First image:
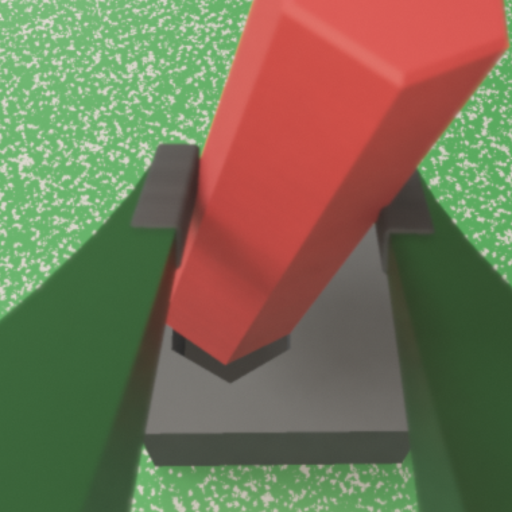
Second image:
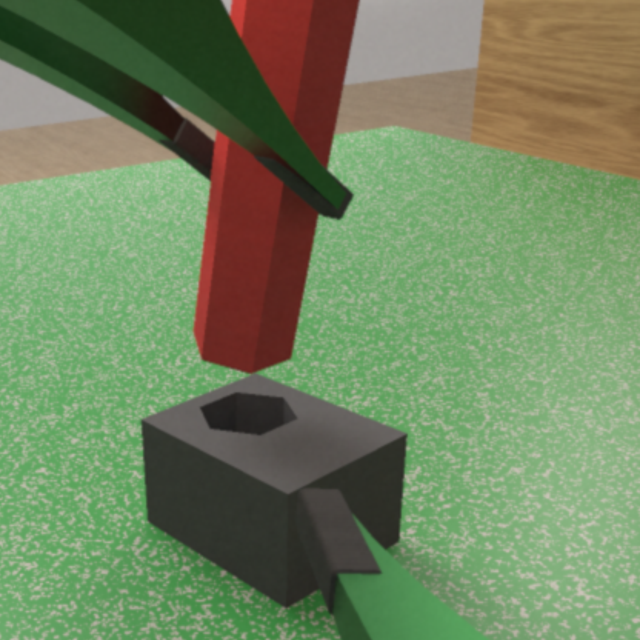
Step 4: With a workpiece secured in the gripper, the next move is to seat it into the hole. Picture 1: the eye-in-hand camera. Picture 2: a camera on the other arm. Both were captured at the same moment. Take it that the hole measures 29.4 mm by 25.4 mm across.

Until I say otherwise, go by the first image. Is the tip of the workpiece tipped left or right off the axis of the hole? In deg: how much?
left, 12 deg
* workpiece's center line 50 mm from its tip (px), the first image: (285, 186)
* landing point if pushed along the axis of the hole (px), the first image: (231, 326)
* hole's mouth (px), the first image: (231, 315)
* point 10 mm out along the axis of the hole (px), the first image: (230, 300)
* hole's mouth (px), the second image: (247, 412)
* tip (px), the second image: (240, 347)

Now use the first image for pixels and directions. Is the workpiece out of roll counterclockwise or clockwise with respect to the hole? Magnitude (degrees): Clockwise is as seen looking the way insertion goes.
clockwise, 2 deg
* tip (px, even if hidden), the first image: (228, 293)
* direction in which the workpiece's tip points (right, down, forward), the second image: [-0.06, 0.80, 0.60]
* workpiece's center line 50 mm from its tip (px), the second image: (267, 174)

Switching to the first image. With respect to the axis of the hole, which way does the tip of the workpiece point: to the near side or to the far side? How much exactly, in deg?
far side, 2 deg

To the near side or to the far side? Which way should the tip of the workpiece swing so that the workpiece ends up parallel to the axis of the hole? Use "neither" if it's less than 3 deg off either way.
neither
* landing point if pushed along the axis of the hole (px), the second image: (241, 415)

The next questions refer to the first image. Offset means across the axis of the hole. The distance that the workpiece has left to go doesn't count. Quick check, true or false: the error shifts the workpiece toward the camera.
True
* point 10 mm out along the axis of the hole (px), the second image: (247, 381)
